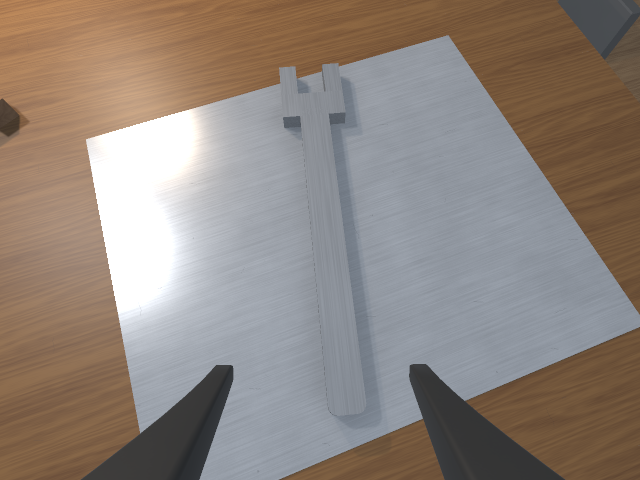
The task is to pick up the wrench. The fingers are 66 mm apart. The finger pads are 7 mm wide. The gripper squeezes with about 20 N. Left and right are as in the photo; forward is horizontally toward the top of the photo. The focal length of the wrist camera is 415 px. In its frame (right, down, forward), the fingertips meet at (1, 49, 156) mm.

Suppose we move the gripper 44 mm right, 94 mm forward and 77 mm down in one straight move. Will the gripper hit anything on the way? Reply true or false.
false
